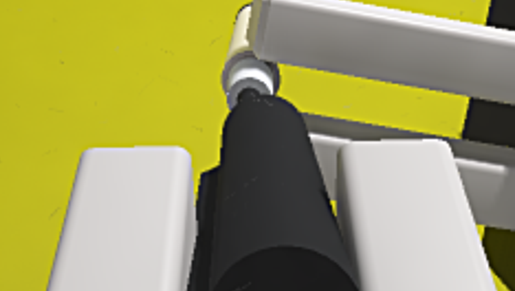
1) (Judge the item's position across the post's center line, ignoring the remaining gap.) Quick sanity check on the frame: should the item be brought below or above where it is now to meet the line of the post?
Above
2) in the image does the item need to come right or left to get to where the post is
left
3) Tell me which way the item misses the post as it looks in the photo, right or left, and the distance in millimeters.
Right, 2.0 millimeters
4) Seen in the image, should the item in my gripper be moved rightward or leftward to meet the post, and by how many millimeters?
Leftward, 2.0 mm
